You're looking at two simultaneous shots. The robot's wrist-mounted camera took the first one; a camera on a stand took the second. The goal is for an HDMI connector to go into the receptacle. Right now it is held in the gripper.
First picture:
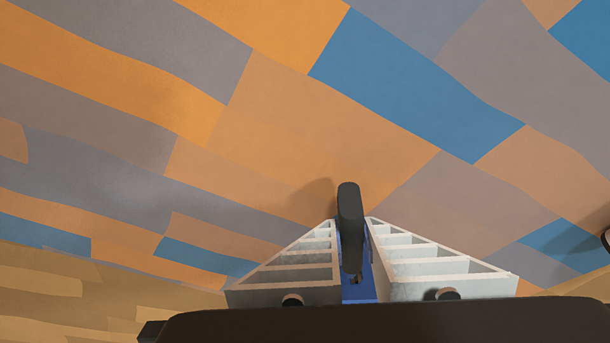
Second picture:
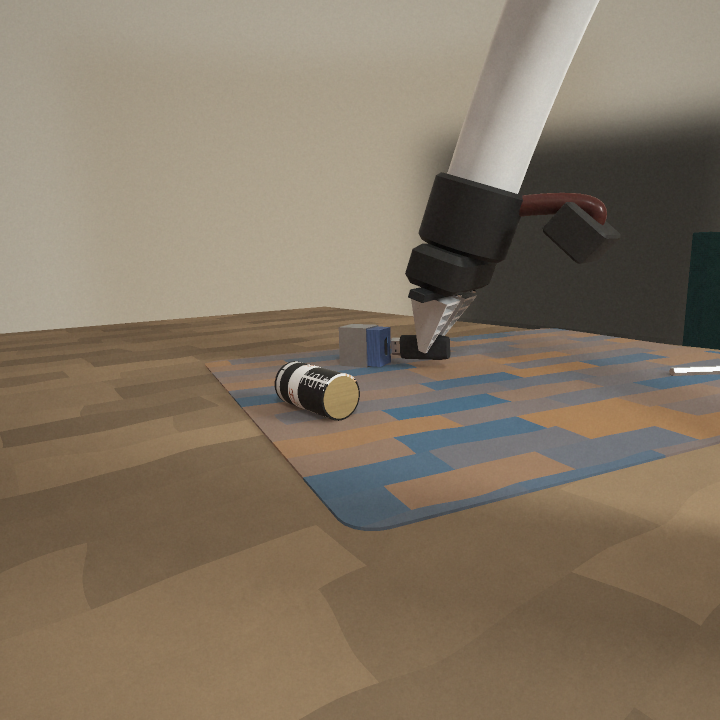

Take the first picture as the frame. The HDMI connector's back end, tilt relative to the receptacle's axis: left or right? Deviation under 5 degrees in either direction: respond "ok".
ok
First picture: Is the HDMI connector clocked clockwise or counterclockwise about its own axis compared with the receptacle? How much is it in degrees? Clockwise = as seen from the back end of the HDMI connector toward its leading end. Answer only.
Counterclockwise, 1 degree
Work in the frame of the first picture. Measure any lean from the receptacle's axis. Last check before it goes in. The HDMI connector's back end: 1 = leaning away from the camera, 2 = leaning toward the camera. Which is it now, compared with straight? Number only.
2
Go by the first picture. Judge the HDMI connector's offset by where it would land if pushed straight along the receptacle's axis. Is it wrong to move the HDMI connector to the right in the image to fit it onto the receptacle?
No
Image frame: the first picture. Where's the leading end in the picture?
(350, 264)
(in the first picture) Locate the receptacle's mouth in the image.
(355, 269)
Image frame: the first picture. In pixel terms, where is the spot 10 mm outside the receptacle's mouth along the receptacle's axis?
(354, 257)
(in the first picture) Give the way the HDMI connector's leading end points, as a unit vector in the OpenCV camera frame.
[0.11, 0.70, 0.70]
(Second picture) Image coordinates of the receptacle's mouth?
(385, 346)
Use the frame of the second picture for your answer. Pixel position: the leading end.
(392, 346)
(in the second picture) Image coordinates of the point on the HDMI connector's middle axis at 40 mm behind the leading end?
(438, 347)
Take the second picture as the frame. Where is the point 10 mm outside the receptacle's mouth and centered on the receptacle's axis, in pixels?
(397, 347)
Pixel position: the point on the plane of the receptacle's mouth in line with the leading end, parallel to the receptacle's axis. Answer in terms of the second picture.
(386, 346)
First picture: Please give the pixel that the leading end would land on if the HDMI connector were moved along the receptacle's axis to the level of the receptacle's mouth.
(351, 269)
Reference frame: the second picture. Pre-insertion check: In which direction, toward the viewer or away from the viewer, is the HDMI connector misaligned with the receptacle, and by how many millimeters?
Away from the viewer, 2.1 mm
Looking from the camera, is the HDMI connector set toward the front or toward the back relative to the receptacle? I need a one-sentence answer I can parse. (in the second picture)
It is set toward the back.
